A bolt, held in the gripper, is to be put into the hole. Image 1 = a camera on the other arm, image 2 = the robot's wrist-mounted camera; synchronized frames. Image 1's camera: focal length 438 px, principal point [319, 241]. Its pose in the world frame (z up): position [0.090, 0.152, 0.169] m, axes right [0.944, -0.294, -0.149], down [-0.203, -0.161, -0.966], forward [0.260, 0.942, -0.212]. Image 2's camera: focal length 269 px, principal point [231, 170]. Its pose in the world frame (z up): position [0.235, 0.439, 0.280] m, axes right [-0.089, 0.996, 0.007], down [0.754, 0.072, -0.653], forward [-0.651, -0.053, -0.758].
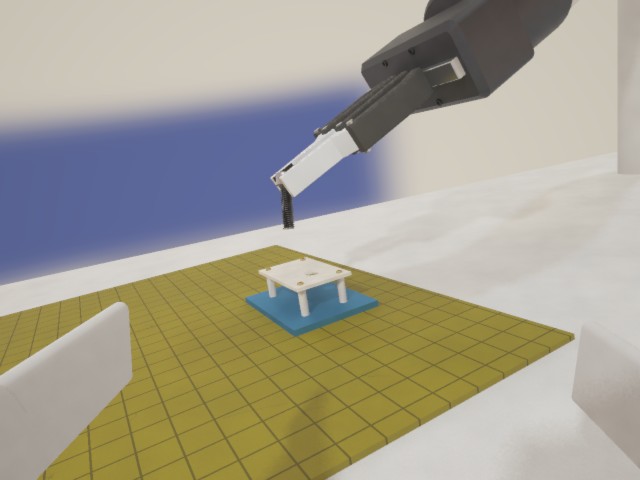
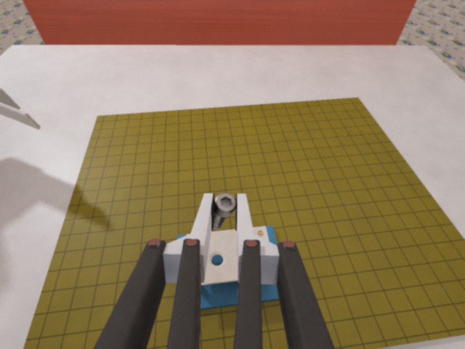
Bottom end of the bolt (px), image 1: [288, 228]
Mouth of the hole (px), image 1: [312, 272]
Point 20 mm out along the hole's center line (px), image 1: [307, 243]
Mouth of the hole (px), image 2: [217, 259]
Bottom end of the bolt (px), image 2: [216, 223]
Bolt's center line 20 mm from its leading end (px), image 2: [221, 212]
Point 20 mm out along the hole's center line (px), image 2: [216, 247]
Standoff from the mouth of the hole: 32 mm
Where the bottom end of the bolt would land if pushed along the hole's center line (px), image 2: [217, 244]
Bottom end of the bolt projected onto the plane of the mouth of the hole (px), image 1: [296, 276]

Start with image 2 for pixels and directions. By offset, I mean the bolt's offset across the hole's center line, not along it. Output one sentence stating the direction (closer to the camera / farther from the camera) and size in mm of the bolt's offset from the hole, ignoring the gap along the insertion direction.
The bolt is 11 mm farther from the camera.

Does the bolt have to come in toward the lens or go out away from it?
in

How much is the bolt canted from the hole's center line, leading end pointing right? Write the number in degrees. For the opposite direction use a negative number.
-10.4

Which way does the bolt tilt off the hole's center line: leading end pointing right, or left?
Left

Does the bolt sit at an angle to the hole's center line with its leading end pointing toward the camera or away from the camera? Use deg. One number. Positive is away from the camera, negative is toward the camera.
11.0

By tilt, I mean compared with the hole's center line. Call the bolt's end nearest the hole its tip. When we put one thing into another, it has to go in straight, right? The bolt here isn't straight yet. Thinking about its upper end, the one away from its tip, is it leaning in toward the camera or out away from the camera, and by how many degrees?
In toward the camera, 11.0 degrees.

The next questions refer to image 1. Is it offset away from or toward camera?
Toward

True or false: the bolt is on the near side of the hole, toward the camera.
True

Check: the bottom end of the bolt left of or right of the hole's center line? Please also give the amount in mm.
11 mm left

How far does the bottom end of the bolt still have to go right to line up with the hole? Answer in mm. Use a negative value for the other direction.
11
